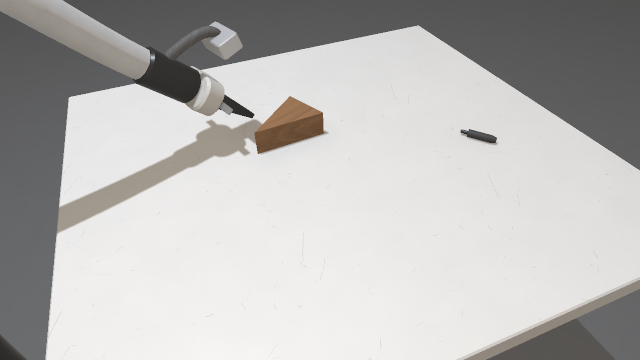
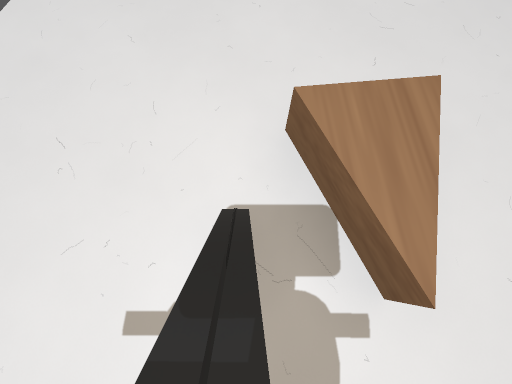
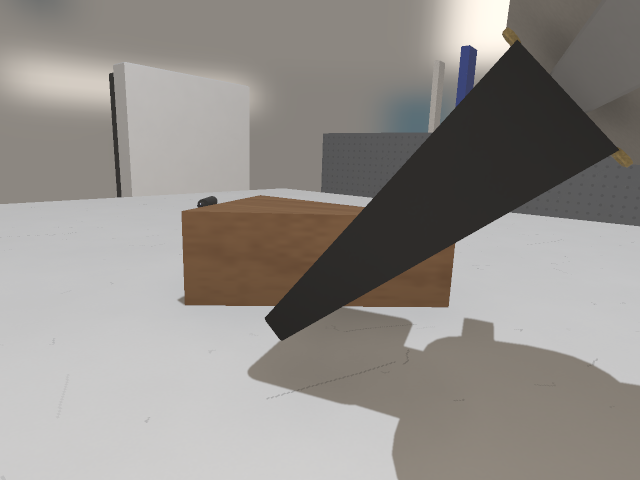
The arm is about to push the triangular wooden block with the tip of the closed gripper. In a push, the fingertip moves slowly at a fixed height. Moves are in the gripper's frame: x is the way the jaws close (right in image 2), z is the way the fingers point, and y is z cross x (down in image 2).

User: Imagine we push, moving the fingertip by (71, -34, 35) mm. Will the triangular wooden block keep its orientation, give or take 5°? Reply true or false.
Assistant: false
